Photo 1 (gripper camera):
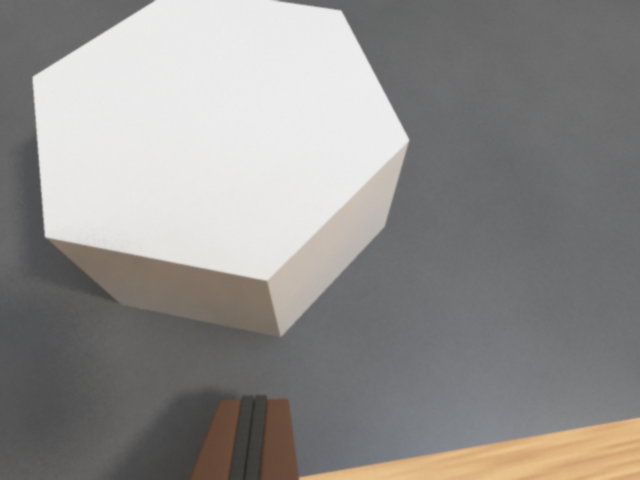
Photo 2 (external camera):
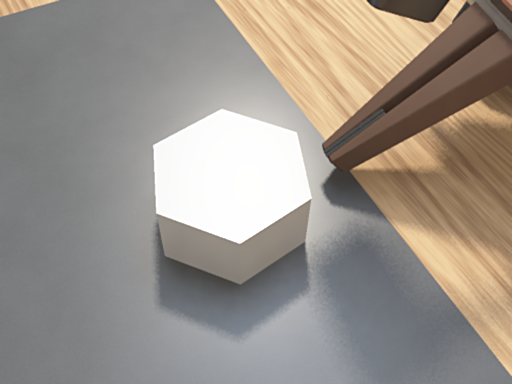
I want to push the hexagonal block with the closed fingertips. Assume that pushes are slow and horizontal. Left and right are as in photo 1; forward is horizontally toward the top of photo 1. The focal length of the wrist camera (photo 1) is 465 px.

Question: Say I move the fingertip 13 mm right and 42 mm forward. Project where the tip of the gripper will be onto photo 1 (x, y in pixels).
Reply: (329, 218)

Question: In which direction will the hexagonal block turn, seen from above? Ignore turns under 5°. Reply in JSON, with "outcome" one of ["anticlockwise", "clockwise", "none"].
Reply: {"outcome": "anticlockwise"}

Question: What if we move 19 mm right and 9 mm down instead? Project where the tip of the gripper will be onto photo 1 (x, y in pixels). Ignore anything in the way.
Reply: (357, 427)

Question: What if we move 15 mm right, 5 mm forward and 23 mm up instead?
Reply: (350, 370)
